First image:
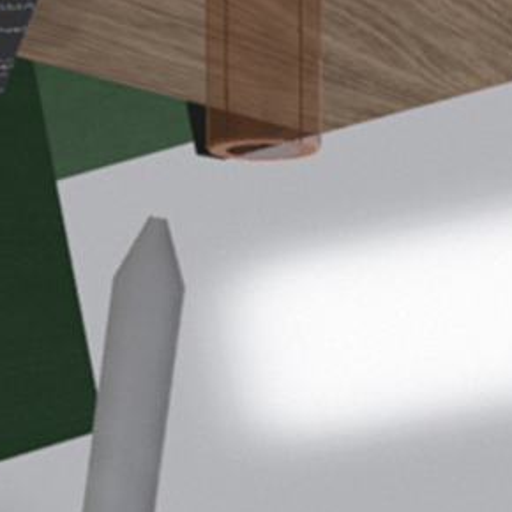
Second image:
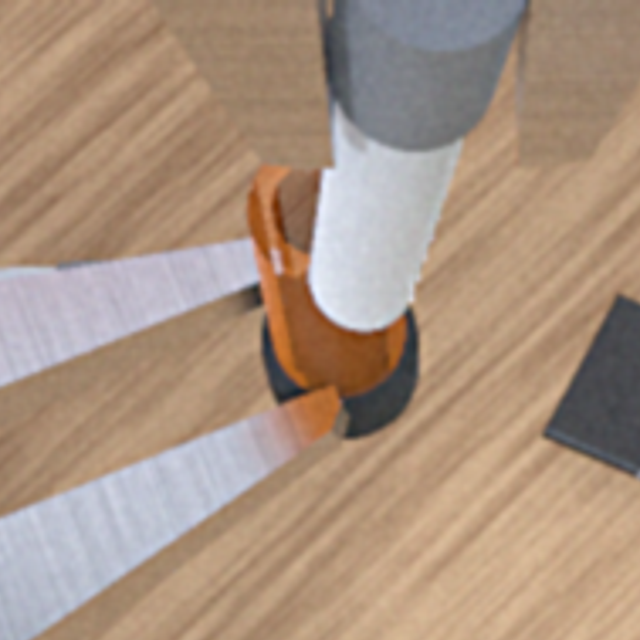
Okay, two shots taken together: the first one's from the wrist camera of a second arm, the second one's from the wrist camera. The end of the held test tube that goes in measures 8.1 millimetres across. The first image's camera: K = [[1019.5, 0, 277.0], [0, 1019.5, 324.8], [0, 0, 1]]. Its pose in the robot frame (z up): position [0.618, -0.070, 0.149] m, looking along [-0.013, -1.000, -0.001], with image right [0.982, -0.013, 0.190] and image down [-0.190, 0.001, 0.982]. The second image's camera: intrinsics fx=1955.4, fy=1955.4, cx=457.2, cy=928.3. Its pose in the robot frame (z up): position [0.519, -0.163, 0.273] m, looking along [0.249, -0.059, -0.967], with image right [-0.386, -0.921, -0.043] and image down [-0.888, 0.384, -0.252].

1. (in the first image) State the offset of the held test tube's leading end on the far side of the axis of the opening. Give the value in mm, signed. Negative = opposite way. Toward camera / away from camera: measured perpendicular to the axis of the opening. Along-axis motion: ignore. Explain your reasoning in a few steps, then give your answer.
The first image: tip at [158, 217], opening at [264, 150]
The second image: tip at [356, 303], opening at [322, 207]
Let g be the gap along the axis, d the offset away from the first image's camera, and s the offset to the right in the first image
s ≈ -11.9 mm
In the first image it looks 7.3 mm out along the axis: 0.98 g + 0.19 d + 0.01 s = 7.3
In the second image it looks 1.7 mm across the axis (right is positive): 0.98 d - 0.19 s = 1.7
Solving: g = 7.7 mm, d = -0.6 mm
Final answer: -0.6
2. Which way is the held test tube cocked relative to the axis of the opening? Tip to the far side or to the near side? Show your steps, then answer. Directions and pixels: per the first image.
If it were straight, the held test tube would be seen about 83° from end-on
It's seen about 87° from end-on
Its rear end leans 87 - 83 = 4° to the far side, so its tip points to the near side
Final answer: Near side
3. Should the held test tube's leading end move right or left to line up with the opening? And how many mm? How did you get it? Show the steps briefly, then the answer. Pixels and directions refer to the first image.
Tip at [158, 217], opening at [264, 150]
Gap along the axis ≈ 7.6 mm
Pushed straight in, it lands at [157, 149]
Its miss has a component of 106.2 px left
Scale that way ≈ 8.95 px/mm
Offset = 106.2 / 8.95 = 11.9 mm
Final answer: Right, 11.9 mm
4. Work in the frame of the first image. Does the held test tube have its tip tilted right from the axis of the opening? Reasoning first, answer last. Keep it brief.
Tip at [158, 217]
30 mm back along its center line: [122, 483]
If it were straight, that would be at [159, 488]
The difference has a component of 37.6 px left
At about 9.03 px/mm, that's 37.6 / 9.03 = 4.2 mm
Its rear end leans asin(4.2 / 30) = 8° that way, so its tip points right
Final answer: Yes
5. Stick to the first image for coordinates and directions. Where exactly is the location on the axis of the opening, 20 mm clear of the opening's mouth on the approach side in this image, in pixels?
[265, 328]
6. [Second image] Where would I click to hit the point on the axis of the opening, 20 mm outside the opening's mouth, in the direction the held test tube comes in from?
[306, 87]
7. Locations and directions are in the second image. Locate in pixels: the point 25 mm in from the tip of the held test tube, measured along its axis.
[381, 198]
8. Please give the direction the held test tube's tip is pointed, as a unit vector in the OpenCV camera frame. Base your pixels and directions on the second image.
[-0.12, -0.03, 0.99]
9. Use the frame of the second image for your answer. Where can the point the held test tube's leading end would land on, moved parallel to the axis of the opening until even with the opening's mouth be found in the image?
[360, 339]
